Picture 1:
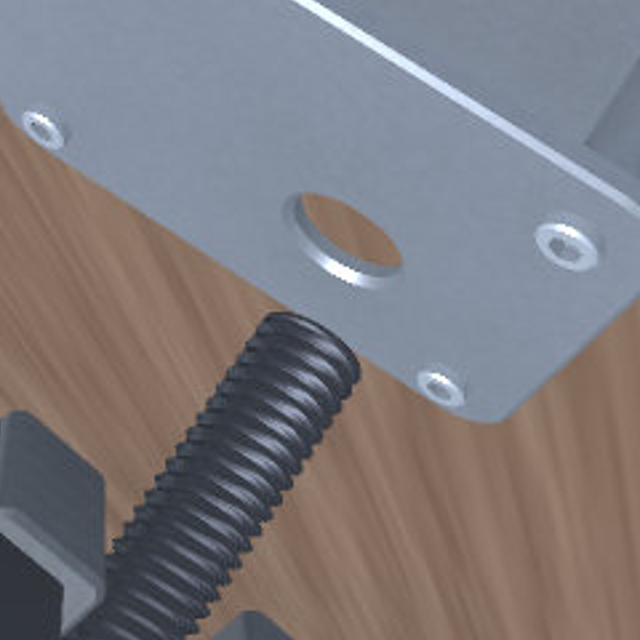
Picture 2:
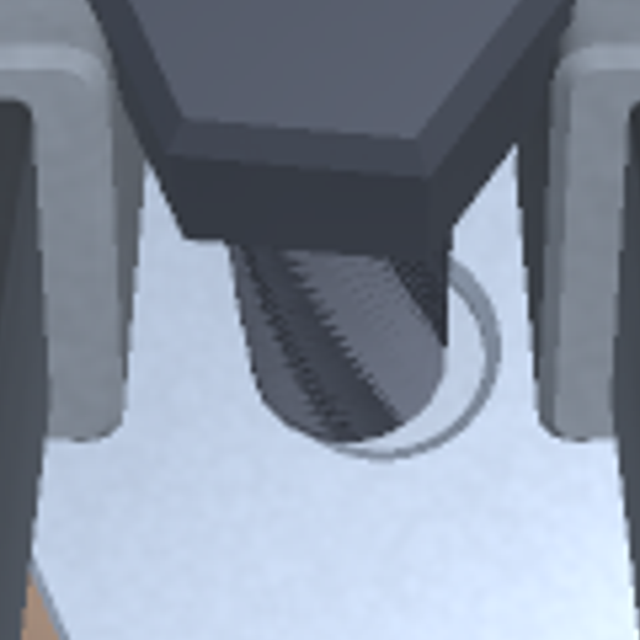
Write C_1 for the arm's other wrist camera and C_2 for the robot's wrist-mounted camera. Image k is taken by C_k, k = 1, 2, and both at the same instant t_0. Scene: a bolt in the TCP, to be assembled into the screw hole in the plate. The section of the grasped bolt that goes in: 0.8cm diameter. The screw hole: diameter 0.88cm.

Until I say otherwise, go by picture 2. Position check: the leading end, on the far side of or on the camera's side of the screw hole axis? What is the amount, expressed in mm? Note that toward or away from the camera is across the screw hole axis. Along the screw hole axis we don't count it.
Camera's side, 2.9 mm
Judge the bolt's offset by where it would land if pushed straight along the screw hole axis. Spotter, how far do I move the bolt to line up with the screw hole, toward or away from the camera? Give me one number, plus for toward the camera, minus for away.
-2.9 mm
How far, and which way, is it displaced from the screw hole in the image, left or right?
1.4 mm left
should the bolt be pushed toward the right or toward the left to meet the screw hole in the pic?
toward the right
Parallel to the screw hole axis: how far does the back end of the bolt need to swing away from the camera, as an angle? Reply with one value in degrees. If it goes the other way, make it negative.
0
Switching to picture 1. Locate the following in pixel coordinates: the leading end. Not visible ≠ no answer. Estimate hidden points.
(313, 345)
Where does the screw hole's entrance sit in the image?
(342, 242)
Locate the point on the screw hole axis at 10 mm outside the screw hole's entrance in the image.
(267, 350)
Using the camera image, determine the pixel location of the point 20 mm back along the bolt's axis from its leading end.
(153, 588)
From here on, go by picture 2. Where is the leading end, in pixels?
(347, 351)
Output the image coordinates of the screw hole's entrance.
(381, 346)
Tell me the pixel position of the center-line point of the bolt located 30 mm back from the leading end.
(327, 61)
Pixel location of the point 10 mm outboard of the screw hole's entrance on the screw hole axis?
(384, 271)
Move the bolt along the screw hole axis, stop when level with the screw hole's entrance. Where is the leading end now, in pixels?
(348, 411)
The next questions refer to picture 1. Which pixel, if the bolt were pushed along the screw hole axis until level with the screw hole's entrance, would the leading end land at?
(379, 249)
